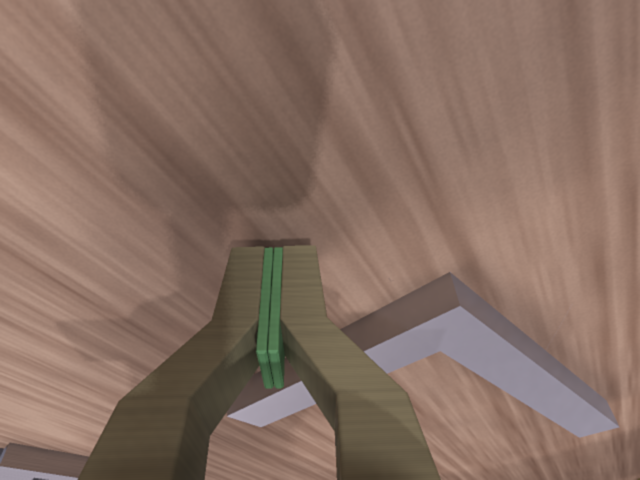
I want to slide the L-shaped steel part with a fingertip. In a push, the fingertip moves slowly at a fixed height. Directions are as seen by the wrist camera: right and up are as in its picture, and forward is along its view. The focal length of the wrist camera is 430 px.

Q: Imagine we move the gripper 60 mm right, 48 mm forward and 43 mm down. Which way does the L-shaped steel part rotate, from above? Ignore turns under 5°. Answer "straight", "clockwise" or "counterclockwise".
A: straight
